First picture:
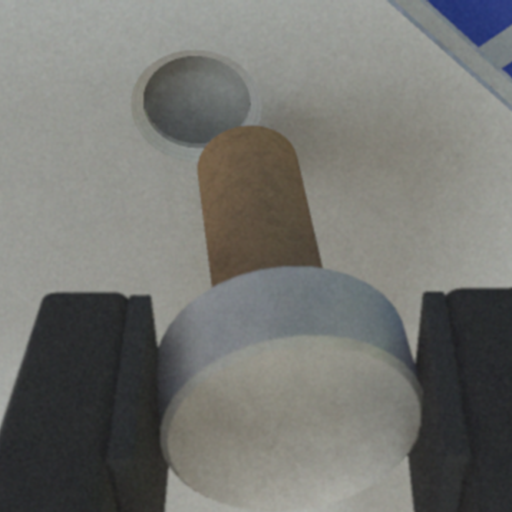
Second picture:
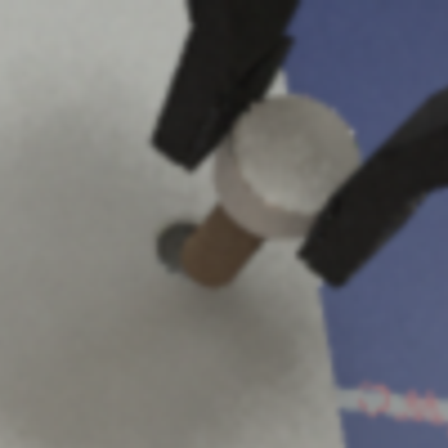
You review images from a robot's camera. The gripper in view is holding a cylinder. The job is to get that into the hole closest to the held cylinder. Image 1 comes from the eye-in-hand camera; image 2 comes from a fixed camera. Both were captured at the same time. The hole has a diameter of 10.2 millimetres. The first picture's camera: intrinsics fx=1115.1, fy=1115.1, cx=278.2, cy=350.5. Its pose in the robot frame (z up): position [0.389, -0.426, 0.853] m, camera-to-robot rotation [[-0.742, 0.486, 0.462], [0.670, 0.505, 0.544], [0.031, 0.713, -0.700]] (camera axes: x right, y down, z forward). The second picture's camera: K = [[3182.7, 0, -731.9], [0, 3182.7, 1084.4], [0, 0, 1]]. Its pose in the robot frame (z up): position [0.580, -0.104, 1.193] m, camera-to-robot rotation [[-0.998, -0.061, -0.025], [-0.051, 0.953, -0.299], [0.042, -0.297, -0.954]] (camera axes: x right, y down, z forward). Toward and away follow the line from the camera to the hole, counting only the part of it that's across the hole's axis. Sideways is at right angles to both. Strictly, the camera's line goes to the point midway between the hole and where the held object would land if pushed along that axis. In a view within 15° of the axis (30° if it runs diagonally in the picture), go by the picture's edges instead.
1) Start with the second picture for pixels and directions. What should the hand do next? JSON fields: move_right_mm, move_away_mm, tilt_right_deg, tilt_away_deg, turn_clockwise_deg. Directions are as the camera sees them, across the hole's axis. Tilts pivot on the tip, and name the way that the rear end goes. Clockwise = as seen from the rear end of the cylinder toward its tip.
{"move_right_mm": -3.8, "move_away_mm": 4.2, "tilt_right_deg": -5, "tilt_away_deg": 2, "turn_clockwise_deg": 0}
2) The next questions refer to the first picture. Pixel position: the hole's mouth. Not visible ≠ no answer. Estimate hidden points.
(196, 108)
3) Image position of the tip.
(247, 168)
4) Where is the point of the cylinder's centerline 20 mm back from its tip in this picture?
(274, 317)
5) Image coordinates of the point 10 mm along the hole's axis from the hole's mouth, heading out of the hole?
(194, 172)
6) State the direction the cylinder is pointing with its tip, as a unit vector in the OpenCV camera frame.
[-0.13, -0.71, 0.69]
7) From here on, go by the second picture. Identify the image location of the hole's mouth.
(189, 247)
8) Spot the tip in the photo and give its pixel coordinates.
(210, 260)
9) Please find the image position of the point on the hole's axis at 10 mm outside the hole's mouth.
(210, 211)
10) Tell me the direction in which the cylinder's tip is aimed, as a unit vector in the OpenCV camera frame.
[-0.10, 0.22, 0.97]
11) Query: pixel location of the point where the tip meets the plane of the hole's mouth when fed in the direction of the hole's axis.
(199, 278)
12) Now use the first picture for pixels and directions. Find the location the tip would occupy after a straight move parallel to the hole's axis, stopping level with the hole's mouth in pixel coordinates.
(247, 135)
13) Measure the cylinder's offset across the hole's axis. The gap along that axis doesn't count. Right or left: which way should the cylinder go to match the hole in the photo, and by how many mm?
Left, 4.8 mm
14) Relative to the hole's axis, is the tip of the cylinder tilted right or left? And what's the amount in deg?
5 degrees left
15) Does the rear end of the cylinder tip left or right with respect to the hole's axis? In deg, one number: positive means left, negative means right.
-5
